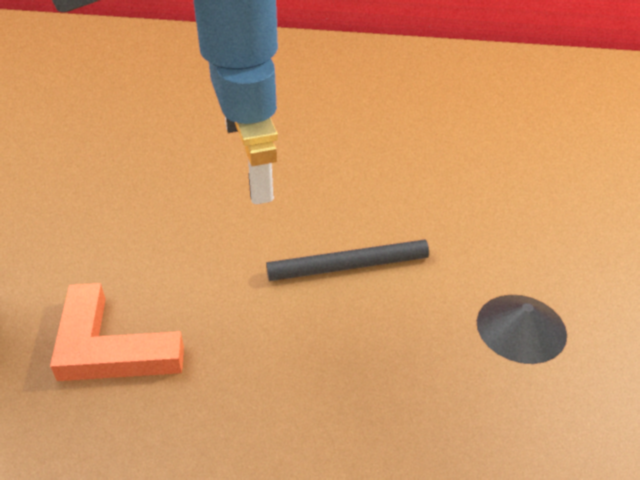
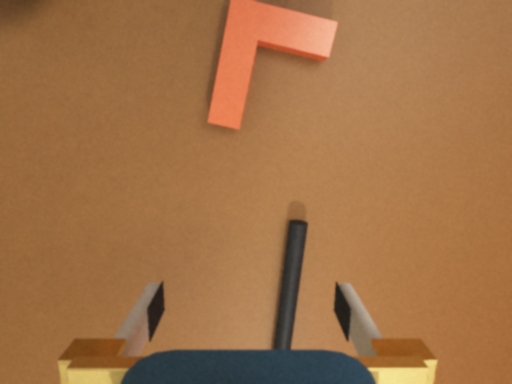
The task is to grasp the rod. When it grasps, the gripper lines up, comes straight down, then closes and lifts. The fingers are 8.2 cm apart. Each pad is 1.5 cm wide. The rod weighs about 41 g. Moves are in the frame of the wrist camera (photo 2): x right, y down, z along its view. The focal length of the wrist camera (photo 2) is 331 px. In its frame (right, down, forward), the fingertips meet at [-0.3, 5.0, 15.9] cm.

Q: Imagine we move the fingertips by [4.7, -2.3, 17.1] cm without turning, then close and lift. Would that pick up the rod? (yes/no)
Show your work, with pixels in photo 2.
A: Open fingertips: [258, 218] and [340, 219]
Their height above the table: 1.0 cm
Way in: clear.
The fingers overlap it by 0.9 cm from their tips.
Width at the pads: 1.8 cm
Once gripped, the pads press on it about 5° from head-on.
Weight: about 41 g
Center of mass: [289, 294], 7.9 cm horizontally from the middle of where it's gripped
The pads can hold that.
Answer: yes

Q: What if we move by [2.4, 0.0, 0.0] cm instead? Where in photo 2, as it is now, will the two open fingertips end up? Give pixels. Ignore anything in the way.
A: [214, 295] and [384, 296]

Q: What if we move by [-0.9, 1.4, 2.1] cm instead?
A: [157, 309] and [308, 310]
